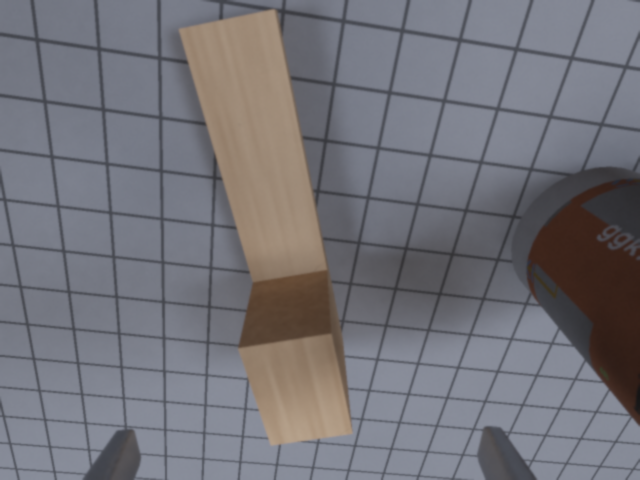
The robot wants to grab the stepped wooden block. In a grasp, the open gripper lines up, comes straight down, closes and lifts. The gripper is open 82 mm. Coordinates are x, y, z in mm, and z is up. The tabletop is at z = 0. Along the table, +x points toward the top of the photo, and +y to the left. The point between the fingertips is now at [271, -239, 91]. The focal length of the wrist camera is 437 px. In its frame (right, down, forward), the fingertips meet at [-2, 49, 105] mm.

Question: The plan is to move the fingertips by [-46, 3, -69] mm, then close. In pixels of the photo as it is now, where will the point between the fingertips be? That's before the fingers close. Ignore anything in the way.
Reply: [304, 378]

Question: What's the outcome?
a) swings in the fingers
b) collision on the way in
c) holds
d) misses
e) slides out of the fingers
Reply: c

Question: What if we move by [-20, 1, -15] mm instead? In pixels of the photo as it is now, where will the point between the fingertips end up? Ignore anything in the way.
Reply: [308, 446]

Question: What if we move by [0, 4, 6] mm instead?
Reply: [294, 467]

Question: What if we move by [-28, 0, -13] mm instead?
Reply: [311, 470]

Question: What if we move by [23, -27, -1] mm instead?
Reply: [433, 364]

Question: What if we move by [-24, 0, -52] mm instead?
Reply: [311, 369]

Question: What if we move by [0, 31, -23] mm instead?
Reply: [202, 374]
